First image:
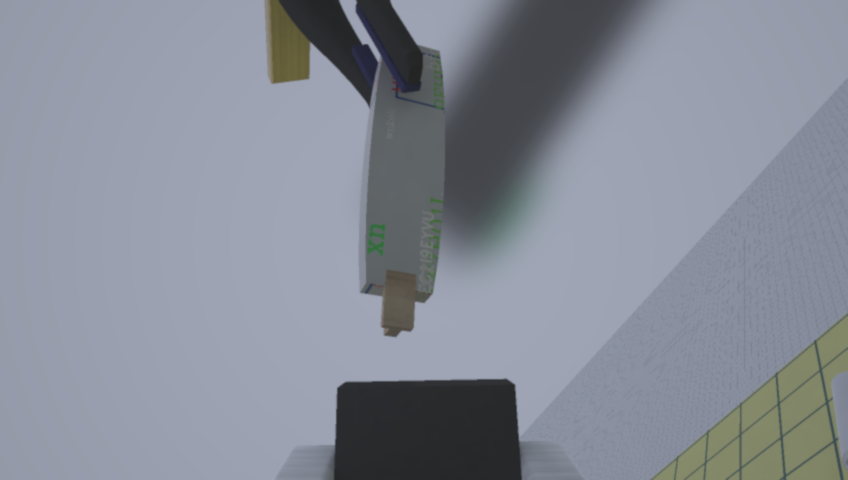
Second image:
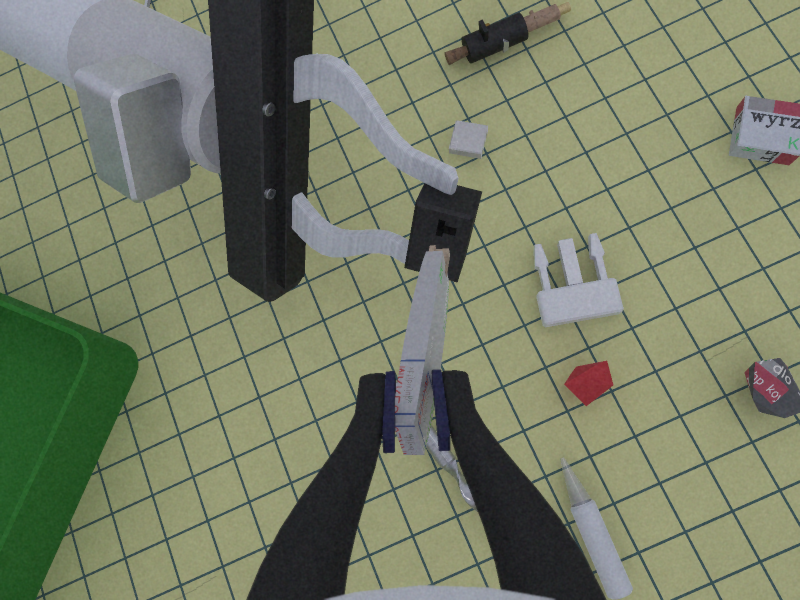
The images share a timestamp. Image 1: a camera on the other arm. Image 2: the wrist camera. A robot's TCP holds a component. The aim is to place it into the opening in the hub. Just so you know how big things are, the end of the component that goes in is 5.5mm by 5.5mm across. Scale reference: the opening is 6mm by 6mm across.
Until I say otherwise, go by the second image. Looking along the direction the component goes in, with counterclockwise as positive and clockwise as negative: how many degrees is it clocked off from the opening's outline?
19°

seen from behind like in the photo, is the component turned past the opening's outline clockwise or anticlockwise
anticlockwise

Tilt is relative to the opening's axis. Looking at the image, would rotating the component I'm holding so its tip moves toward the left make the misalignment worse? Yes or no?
Yes

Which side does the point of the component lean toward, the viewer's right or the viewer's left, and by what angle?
The viewer's left, 7°

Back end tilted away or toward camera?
away

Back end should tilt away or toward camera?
toward

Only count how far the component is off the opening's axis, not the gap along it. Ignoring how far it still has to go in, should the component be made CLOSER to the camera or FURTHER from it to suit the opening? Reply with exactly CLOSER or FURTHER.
CLOSER
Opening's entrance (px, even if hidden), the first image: (386, 390)
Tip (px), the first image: (393, 331)
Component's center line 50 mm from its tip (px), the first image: (407, 107)
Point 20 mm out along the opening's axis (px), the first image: (387, 276)
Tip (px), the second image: (440, 251)
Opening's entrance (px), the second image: (446, 229)
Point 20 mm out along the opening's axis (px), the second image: (432, 267)
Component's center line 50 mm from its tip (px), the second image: (418, 382)
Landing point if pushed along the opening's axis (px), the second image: (447, 233)
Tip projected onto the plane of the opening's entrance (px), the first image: (393, 391)
